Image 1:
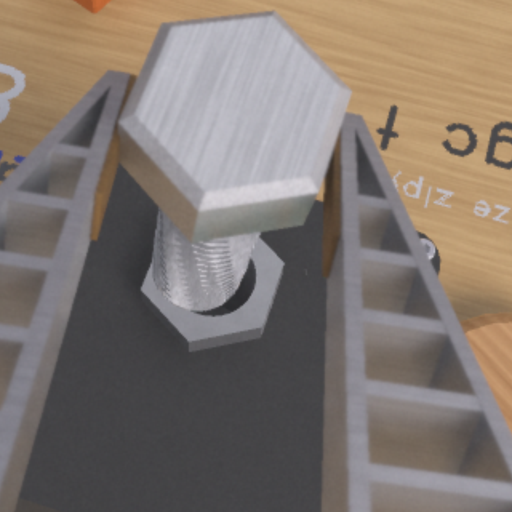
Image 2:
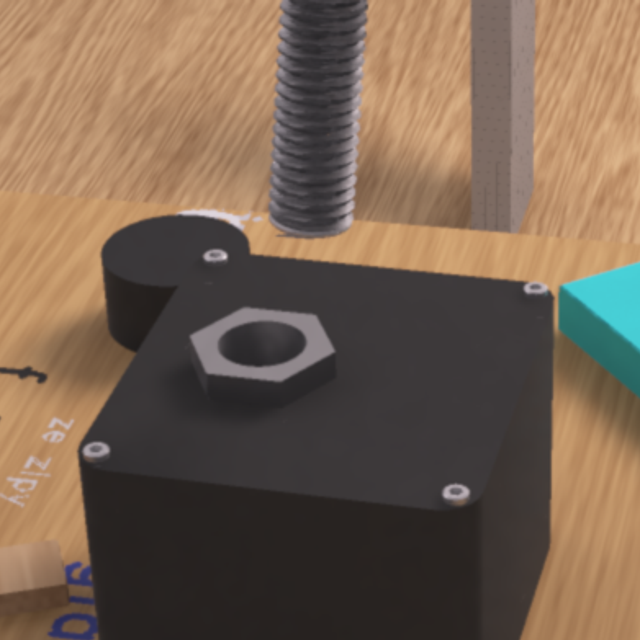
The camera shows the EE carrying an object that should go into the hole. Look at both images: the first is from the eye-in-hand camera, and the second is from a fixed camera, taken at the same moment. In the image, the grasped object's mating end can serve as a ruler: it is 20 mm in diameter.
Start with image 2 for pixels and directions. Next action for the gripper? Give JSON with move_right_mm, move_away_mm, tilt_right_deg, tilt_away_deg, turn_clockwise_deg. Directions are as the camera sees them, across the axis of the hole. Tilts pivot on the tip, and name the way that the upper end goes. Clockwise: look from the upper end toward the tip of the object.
{"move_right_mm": -12.8, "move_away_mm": 3.5, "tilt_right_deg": -6, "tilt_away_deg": -4, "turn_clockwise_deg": 0}
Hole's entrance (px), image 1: [213, 275]
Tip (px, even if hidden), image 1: [197, 268]
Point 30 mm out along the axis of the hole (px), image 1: [215, 223]
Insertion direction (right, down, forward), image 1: [-0.11, 0.49, 0.86]
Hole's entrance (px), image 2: [262, 343]
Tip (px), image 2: [310, 222]
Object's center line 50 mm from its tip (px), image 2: [323, 14]
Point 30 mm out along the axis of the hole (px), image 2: [255, 233]
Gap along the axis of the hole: 34 mm
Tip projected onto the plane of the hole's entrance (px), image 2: [315, 348]
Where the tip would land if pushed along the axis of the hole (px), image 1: [197, 324]
